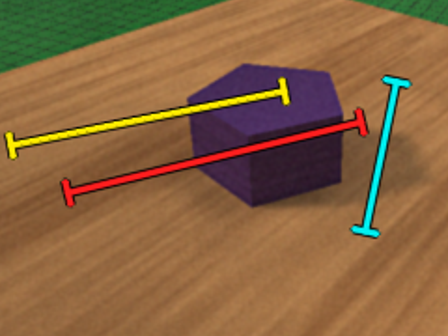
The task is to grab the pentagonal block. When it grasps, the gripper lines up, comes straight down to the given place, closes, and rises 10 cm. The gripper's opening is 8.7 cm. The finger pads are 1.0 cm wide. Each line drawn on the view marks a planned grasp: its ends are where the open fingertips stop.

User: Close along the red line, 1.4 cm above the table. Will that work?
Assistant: Yes.
